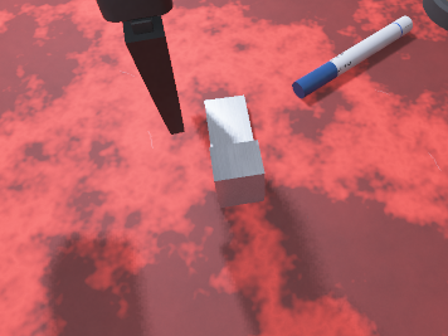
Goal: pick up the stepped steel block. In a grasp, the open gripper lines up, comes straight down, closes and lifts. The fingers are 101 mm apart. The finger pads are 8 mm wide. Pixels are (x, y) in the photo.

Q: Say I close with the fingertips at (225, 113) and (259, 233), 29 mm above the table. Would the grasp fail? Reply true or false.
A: false
